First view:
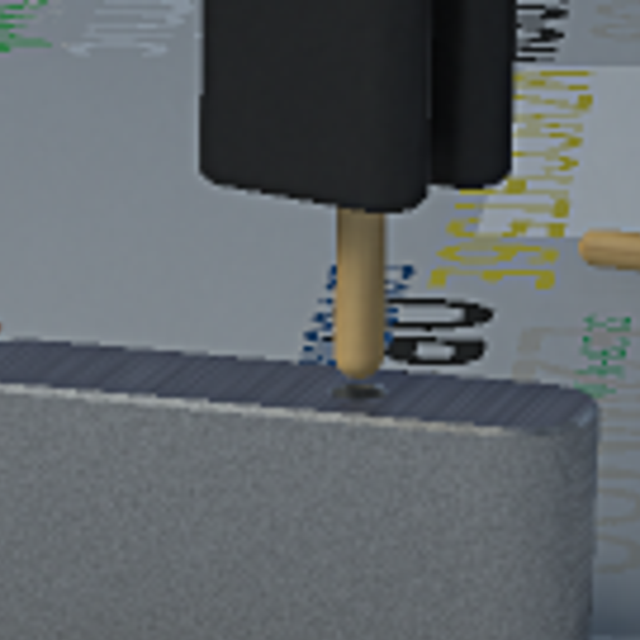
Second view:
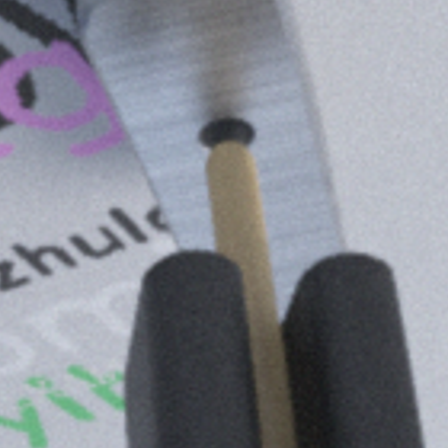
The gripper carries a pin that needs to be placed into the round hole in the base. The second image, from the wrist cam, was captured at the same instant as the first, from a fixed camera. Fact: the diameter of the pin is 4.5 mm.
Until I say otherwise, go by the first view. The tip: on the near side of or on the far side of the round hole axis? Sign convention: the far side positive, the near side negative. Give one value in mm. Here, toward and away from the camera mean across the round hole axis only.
+0.1
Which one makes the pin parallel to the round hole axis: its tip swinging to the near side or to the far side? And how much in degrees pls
0 degrees
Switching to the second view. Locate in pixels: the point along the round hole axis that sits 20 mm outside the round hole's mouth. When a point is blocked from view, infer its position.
(252, 331)
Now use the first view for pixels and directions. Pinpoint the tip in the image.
(359, 377)
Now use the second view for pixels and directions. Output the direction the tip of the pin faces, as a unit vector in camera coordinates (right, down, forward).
[-0.01, -0.89, 0.47]
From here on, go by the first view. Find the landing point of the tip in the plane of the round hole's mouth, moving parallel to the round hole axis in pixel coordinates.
(358, 391)
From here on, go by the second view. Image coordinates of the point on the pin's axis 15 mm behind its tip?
(247, 292)
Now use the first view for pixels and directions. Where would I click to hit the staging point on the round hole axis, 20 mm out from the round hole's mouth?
(363, 169)
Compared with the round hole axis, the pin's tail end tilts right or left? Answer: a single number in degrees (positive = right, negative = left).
0
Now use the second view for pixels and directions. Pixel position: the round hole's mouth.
(226, 136)
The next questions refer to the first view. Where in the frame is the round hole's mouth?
(358, 391)
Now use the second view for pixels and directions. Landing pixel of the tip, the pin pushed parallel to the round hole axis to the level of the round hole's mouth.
(225, 136)
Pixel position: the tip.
(227, 147)
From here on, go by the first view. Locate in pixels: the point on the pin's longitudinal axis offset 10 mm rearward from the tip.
(361, 267)
